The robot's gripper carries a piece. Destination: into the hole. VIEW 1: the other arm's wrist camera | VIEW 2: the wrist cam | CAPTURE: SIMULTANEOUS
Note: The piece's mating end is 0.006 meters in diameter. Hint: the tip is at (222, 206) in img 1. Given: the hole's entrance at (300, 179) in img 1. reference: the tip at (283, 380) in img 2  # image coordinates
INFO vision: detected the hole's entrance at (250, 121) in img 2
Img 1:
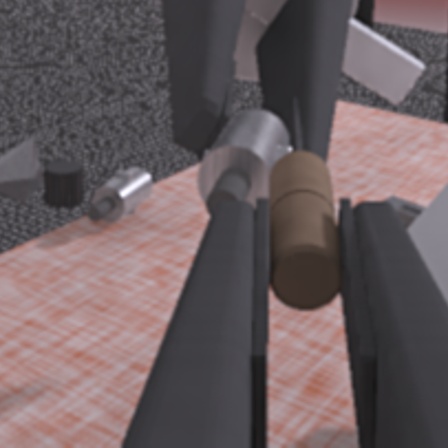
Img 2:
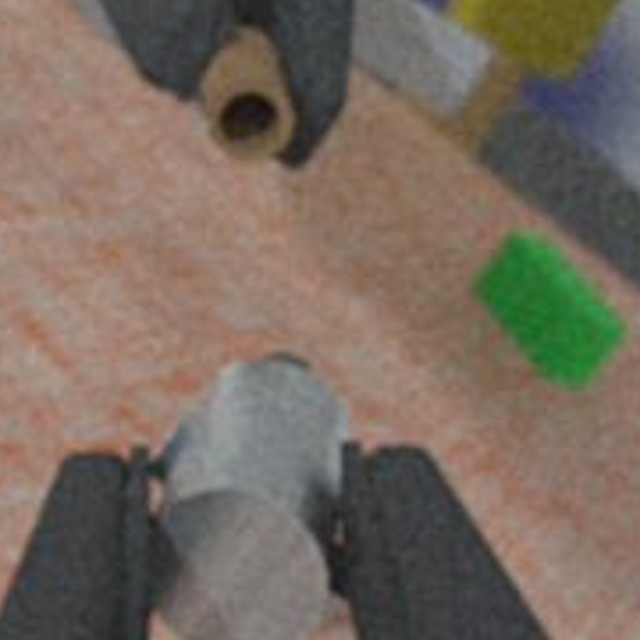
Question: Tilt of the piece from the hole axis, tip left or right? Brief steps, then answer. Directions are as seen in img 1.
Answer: Tip at (222, 206)
30 mm back along its center line: (255, 143)
If it were straight, that would be at (230, 128)
The difference has a component of 24.7 px right
At about 5.07 px/mm, that's 24.7 / 5.07 = 4.9 mm
Its rear end leans asin(4.9 / 30) = 9° that way, so its tip points left
Answer: left
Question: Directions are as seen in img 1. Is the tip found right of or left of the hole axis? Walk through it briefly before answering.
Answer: Tip at (222, 206), hole at (300, 179)
Gap along the axis ≈ 19.0 mm
Pushed straight in, it lands at (215, 274)
Its miss has a component of 81.5 px left
Scale that way ≈ 7.0 px/mm
Offset = 81.5 / 7.0 = 11.6 mm
Answer: left
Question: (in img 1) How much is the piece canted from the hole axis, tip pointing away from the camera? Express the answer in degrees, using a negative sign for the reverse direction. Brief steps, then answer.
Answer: Tip at (222, 206)
30 mm back along its center line: (255, 143)
If it were straight, that would be at (230, 128)
The difference has a component of 13.7 px away from the camera
At about 4.71 px/mm, that's 13.7 / 4.71 = 2.9 mm
Its rear end leans asin(2.9 / 30) = 6° that way, so its tip points toward the camera
Answer: -6
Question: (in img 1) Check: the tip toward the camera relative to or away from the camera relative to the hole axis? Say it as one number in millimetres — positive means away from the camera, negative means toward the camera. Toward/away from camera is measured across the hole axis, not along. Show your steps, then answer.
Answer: Img 1: tip at (222, 206), hole at (300, 179)
Img 2: tip at (283, 380), hole at (250, 121)
Let g be the gap along the axis, d the offset away from img 1's camera, and s the offset to the right in img 1
s ≈ -11.6 mm
In img 1 it looks -3.5 mm out along the axis: 0.47 g - 0.88 d - 0.08 s = -3.5
In img 2 it looks 23.9 mm out along the axis: 0.29 g + 0.73 d - 0.62 s = 23.9
Solving: g = 19.2 mm, d = 15.3 mm
Answer: 15.3
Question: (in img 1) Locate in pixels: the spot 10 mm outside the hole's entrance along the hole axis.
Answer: (298, 147)
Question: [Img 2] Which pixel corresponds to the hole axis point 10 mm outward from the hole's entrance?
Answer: (255, 151)
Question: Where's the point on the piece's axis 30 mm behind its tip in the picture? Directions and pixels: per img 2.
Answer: (234, 570)
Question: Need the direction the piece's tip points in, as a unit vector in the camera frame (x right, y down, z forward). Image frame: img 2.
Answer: [0.20, -0.19, 0.96]
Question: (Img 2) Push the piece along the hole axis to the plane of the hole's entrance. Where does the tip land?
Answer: (270, 295)
